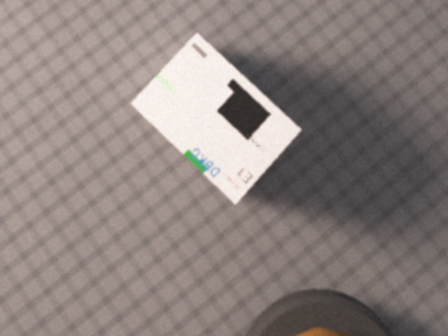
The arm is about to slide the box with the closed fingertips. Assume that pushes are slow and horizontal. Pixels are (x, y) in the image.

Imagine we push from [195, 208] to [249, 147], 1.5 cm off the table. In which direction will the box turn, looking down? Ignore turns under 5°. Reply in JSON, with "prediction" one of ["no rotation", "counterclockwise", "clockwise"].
{"prediction": "counterclockwise"}
